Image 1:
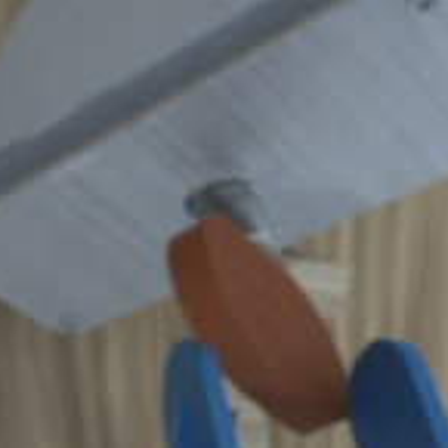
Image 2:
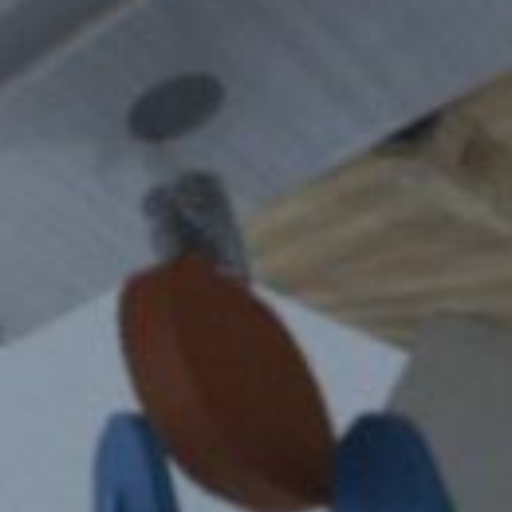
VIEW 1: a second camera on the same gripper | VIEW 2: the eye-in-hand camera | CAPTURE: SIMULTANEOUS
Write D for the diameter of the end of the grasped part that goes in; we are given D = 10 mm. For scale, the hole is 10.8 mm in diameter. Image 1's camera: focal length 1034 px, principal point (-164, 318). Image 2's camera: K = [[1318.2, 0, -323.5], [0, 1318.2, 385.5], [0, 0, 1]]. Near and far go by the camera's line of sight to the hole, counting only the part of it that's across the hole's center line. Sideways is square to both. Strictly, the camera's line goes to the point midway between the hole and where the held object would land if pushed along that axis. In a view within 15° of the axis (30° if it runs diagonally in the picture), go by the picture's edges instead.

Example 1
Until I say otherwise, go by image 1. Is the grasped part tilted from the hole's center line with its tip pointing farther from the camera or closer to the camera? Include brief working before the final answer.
Tip at (225, 195)
30 mm back along its center line: (268, 345)
If it were straight, that would be at (254, 358)
The difference has a component of 9.7 px closer to the camera
At about 3.6 px/mm, that's 9.7 / 3.6 = 2.7 mm
Its tail end leans asin(2.7 / 30) = 5° that way, so its tip points farther from the camera
=> Farther
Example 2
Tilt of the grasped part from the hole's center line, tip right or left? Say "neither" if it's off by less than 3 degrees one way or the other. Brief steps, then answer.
Tip at (225, 195)
30 mm back along its center line: (268, 345)
If it were straight, that would be at (254, 358)
The difference has a component of 16.1 px right
At about 7.68 px/mm, that's 16.1 / 7.68 = 2.1 mm
Its tail end leans asin(2.1 / 30) = 4° that way, so its tip points left
=> Left
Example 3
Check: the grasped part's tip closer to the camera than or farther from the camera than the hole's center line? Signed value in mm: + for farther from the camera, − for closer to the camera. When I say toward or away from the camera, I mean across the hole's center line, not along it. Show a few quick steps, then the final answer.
Image 1: tip at (225, 195), hole at (217, 203)
Image 2: tip at (182, 191), hole at (177, 110)
Let g be the gap along the axis, d the offset away from image 1's camera, and s the offset to the right in image 1
s ≈ 1.4 mm
In image 1 it looks -1.1 mm out along the axis: 0.79 g + 0.62 d = -1.1
In image 2 it looks 9.1 mm out along the axis: 0.78 g - 0.63 d - 0.08 s = 9.1
Solving: g = 5.1 mm, d = -8.3 mm
=> -8.3
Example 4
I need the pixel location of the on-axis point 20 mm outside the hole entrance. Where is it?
(234, 303)
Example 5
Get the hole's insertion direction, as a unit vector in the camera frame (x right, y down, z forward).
[0.07, -0.84, 0.54]
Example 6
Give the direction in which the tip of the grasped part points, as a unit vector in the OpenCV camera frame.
[0.04, -0.77, 0.63]
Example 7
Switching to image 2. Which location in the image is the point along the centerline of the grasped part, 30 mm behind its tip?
(241, 419)
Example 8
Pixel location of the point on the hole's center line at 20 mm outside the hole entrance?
(228, 245)
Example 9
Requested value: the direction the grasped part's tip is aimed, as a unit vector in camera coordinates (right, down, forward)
[-0.04, -0.90, 0.44]
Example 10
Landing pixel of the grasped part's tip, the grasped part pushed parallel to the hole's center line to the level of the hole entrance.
(171, 158)
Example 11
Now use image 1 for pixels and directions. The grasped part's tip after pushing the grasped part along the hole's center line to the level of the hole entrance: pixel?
(221, 170)
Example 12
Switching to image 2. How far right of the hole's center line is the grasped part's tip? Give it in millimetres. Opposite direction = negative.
-2.5
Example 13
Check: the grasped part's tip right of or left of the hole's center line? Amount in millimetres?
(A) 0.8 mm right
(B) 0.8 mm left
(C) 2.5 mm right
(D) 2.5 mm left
D
